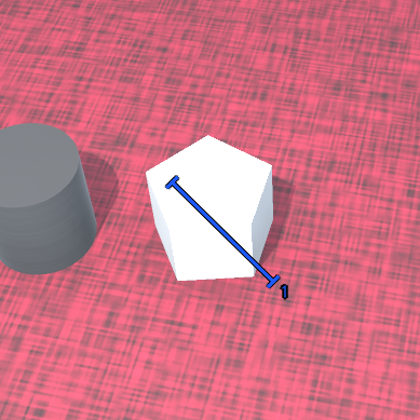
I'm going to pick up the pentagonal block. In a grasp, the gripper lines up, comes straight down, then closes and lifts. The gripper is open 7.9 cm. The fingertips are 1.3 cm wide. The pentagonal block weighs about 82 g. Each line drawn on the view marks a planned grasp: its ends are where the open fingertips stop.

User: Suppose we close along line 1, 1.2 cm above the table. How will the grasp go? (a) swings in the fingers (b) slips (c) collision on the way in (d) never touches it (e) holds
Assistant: e
